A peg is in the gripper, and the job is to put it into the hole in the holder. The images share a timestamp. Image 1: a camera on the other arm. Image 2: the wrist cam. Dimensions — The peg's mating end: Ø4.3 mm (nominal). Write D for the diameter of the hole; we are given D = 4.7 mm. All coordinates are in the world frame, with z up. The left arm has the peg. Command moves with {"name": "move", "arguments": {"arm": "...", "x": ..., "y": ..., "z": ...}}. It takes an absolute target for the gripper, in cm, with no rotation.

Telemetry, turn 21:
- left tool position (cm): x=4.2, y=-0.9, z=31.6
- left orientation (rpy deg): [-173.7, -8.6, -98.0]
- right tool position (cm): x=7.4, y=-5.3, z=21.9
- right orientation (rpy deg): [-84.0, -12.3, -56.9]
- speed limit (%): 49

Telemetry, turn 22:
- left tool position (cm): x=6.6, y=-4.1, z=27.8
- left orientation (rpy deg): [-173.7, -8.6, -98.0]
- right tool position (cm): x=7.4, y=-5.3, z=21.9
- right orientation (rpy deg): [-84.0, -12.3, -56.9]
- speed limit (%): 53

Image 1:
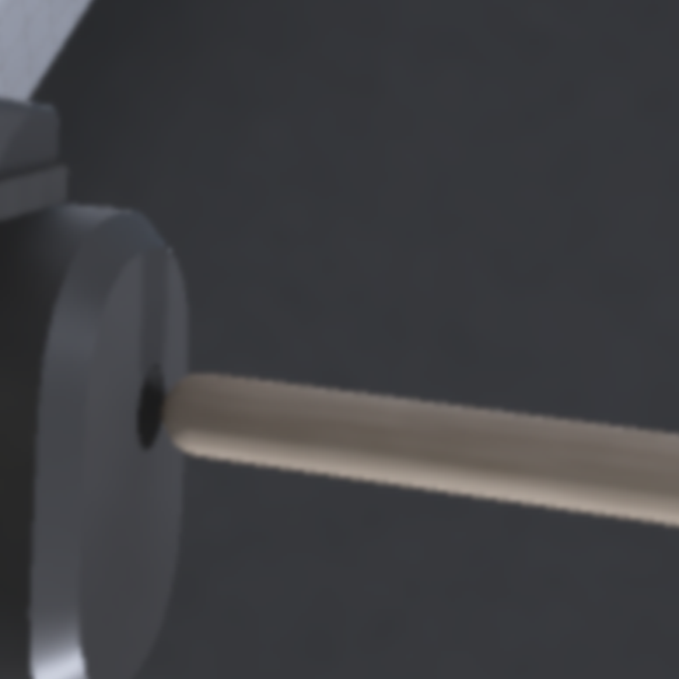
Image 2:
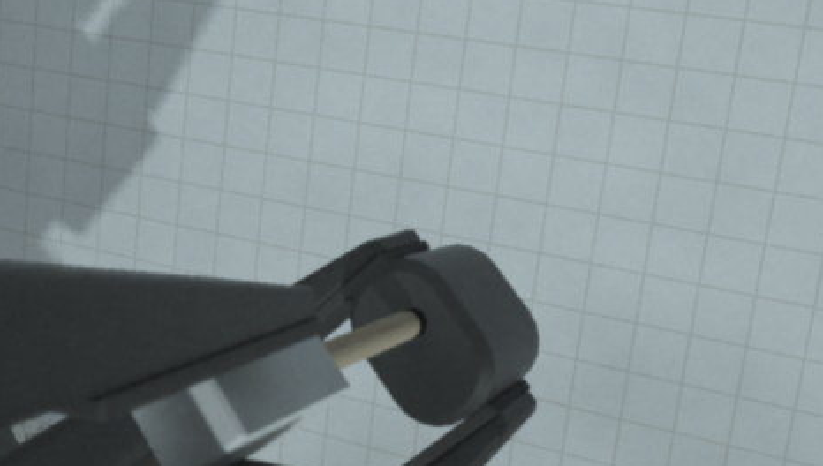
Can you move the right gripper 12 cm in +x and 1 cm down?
{"name": "move", "arguments": {"arm": "right", "x": 19.4, "y": -5.3, "z": 20.9}}
